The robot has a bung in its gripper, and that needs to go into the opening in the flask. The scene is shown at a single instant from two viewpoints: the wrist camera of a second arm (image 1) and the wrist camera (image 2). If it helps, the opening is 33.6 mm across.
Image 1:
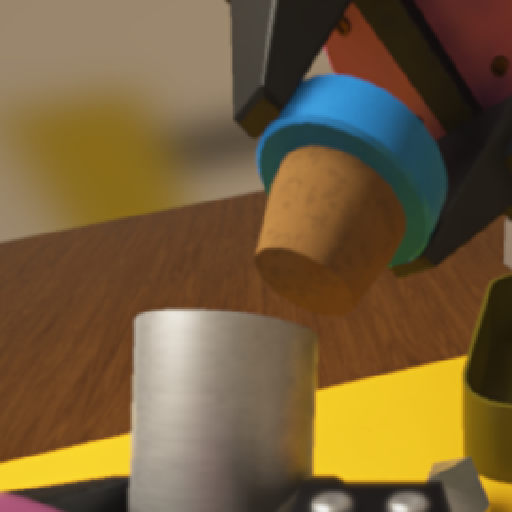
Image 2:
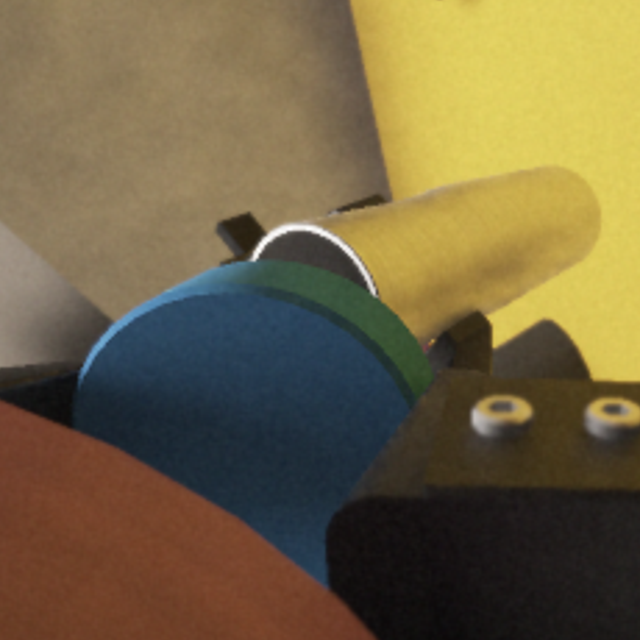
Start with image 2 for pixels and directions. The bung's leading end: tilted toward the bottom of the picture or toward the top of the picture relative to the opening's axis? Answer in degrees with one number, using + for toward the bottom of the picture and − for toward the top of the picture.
-11
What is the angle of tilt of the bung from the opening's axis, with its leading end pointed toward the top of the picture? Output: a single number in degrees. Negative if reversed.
11
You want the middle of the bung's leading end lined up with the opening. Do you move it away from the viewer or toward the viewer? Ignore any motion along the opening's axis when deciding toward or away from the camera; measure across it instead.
Away
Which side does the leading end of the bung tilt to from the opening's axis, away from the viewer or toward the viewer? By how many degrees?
22° away
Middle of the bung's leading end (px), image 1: [304, 285]
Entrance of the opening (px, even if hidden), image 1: [232, 329]
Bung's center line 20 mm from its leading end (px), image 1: [336, 219]
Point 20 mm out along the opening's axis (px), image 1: [235, 236]
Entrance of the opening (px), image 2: [311, 309]
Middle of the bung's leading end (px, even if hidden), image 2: [331, 350]
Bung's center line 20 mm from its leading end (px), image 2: [295, 397]
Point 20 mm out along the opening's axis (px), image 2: [234, 338]
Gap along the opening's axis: 13 mm
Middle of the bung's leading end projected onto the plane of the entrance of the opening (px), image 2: [374, 330]
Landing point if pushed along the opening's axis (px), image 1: [303, 339]
